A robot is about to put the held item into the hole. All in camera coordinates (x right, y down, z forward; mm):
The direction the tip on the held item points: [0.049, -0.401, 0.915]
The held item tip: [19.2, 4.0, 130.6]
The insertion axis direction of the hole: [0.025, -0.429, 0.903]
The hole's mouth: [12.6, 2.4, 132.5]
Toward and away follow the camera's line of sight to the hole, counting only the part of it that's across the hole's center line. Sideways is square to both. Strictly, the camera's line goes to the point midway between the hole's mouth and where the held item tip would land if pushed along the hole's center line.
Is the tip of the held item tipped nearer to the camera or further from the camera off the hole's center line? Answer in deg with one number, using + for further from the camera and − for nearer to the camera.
2
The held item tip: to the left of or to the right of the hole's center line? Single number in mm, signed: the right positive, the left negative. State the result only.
6.3
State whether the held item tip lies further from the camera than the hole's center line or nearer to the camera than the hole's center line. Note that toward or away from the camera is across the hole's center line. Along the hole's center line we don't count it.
further
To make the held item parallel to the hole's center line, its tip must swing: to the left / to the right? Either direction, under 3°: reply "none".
none
